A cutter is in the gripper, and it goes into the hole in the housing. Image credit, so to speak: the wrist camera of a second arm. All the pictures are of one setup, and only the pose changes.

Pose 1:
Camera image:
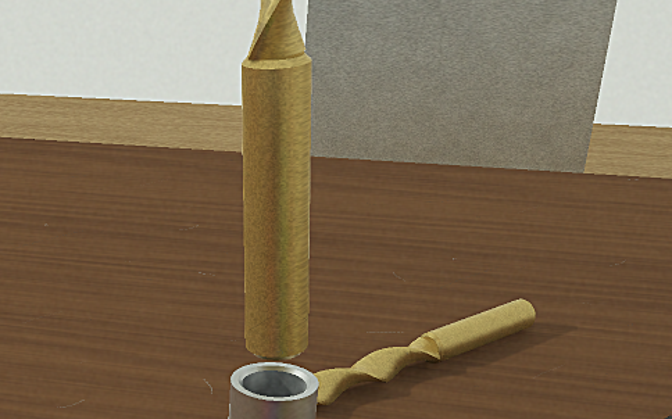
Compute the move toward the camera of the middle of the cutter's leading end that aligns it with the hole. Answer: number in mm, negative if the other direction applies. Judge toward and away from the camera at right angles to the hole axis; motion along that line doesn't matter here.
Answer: 0

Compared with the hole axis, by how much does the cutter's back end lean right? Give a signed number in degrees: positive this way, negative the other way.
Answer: -4

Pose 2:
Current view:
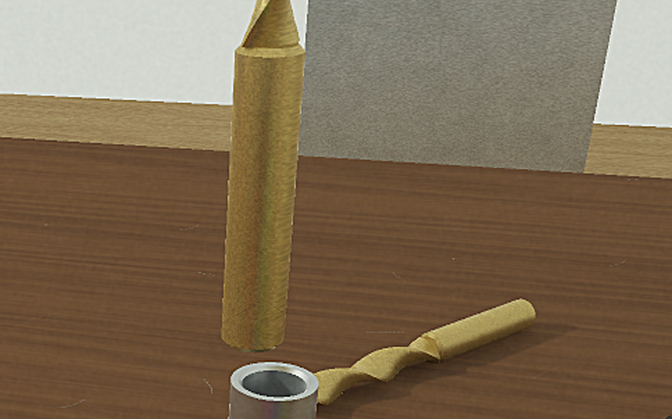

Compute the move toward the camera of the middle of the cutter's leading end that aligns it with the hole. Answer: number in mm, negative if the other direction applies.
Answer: -1

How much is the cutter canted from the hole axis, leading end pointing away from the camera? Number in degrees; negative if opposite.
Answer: 0

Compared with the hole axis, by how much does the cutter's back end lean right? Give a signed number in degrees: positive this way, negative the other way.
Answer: 0

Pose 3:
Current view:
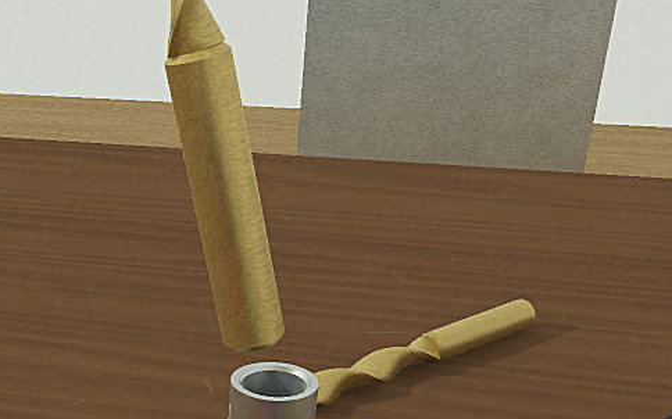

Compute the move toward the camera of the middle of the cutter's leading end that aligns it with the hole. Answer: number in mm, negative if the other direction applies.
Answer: -1

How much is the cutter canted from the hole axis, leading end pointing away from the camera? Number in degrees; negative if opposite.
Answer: -2

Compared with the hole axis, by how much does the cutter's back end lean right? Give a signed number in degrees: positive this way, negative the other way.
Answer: -14

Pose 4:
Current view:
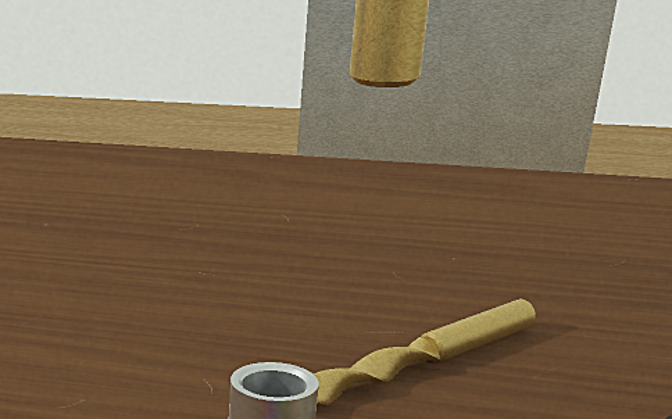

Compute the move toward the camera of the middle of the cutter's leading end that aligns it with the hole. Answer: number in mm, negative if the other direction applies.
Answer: 4

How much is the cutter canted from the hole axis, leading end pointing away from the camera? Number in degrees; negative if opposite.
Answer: 0

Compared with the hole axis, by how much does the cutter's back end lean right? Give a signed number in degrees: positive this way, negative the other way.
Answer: 0

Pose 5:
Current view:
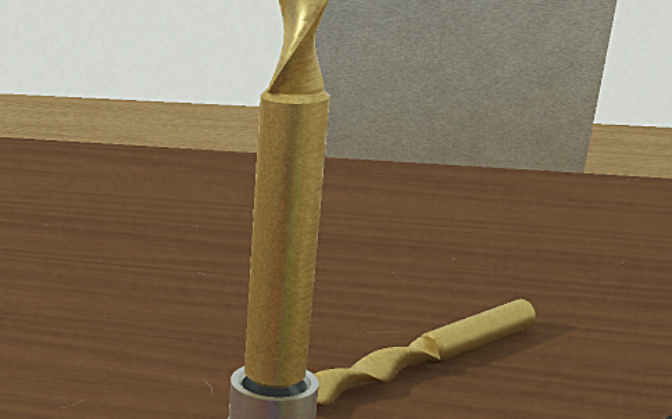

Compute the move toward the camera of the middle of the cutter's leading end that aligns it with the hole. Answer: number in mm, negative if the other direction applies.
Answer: 0

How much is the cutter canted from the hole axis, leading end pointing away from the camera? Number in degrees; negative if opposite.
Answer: 0

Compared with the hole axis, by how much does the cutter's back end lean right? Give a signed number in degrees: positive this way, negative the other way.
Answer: 0

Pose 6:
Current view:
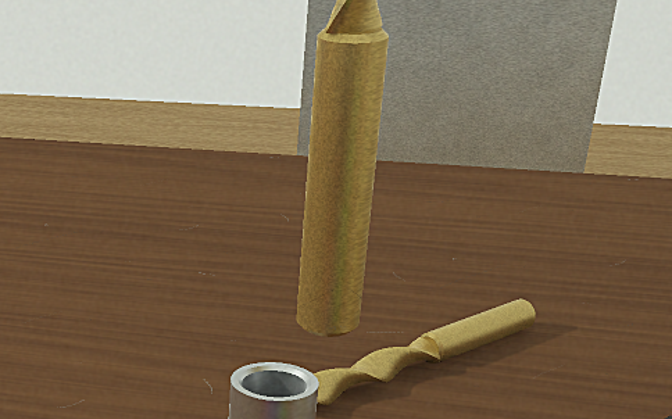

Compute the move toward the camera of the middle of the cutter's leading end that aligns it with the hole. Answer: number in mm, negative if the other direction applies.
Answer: 4

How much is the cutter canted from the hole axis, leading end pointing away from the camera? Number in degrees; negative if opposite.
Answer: 2

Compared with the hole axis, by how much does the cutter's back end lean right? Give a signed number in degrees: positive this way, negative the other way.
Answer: 0

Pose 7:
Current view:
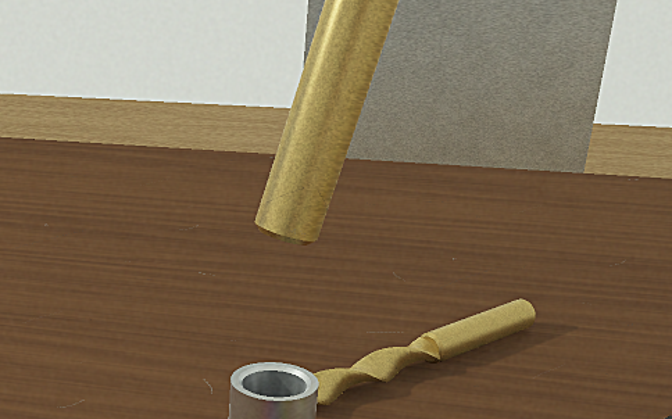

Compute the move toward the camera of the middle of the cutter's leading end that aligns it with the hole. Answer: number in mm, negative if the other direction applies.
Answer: 0

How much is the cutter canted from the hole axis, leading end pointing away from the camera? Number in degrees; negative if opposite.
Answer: -8

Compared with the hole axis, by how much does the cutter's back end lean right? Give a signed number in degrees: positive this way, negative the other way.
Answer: 14

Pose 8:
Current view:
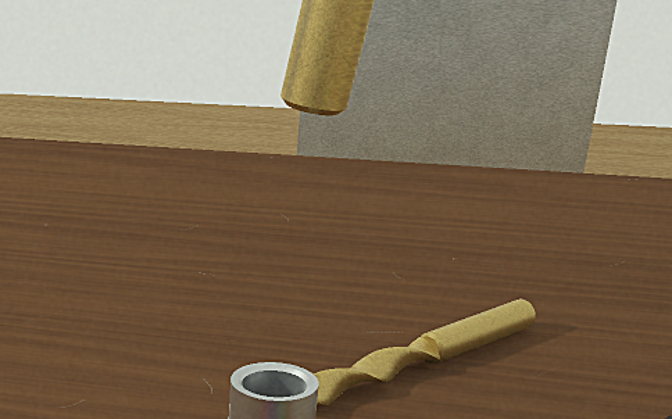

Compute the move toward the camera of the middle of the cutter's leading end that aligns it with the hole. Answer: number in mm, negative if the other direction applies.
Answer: 5

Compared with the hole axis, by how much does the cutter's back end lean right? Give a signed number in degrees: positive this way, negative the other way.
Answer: 9
